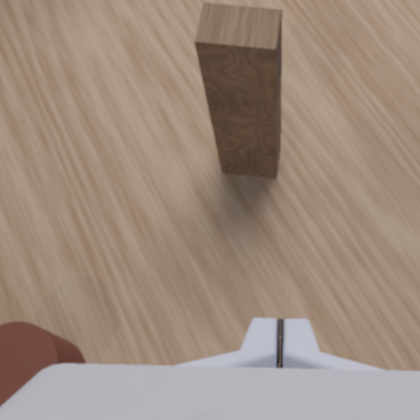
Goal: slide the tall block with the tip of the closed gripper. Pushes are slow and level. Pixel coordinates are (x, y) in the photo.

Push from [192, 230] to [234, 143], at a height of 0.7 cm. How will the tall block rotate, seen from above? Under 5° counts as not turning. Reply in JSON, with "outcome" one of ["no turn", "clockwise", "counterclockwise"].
{"outcome": "clockwise"}
